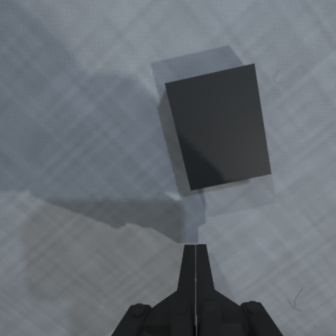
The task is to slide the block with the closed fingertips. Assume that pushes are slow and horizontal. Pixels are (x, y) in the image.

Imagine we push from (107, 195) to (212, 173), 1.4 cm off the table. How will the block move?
It slides, and turns counterclockwise by about 25° (seen from above).

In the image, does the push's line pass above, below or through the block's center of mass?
Below it

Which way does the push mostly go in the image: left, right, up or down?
right
